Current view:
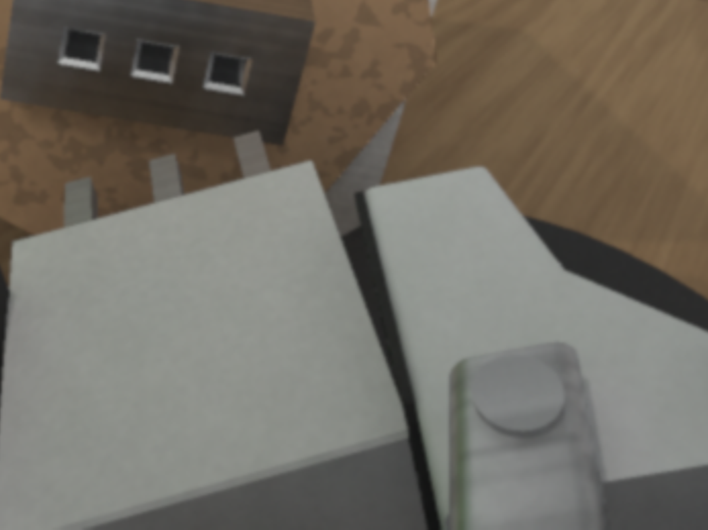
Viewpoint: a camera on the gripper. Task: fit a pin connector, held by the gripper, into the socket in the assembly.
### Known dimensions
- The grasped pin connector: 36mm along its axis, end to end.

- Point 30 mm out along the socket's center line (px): (135, 246)
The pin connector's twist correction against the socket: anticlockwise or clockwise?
The twist correction is clockwise.
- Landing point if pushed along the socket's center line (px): (172, 72)
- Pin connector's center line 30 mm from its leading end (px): (206, 451)
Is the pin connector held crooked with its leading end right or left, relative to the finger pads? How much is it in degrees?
Left, 6 degrees
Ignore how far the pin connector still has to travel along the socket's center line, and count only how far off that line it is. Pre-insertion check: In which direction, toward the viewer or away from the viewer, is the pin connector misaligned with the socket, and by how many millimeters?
Away from the viewer, 1.2 mm
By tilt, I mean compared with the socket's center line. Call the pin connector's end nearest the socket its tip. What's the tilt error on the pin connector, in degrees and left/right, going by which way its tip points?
8° left
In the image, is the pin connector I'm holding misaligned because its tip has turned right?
No
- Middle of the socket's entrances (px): (155, 61)
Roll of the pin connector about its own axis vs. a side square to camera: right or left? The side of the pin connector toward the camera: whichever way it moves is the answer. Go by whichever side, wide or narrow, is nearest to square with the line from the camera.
Left
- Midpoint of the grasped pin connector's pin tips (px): (165, 167)
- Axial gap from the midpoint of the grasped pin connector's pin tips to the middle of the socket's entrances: 17.3 mm
